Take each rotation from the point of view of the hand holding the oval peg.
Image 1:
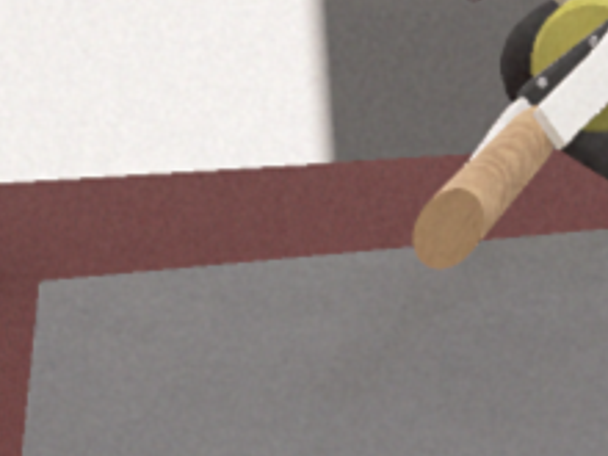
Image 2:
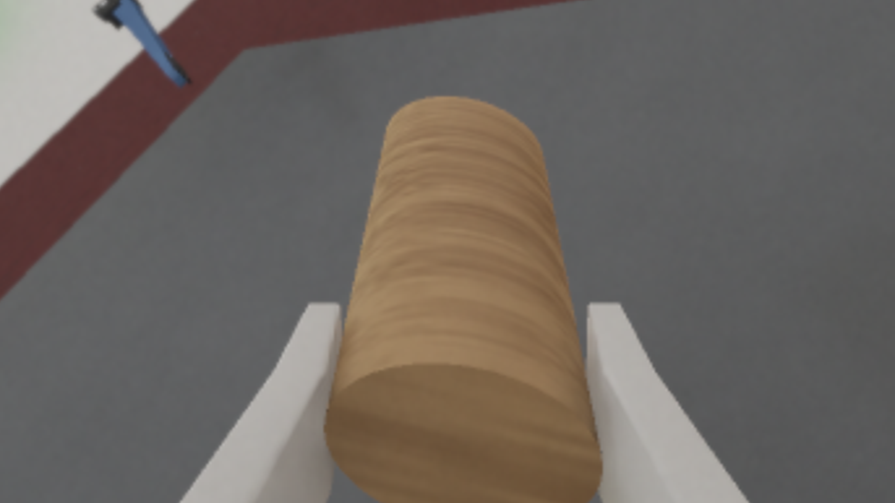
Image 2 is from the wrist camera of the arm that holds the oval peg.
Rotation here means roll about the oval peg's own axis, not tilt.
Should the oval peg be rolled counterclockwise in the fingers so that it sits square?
Yes
